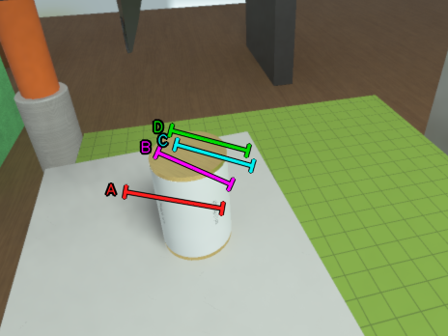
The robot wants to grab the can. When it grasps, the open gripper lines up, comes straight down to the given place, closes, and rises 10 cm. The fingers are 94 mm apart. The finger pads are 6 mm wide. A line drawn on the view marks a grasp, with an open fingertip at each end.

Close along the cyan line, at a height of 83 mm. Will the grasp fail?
Yes.
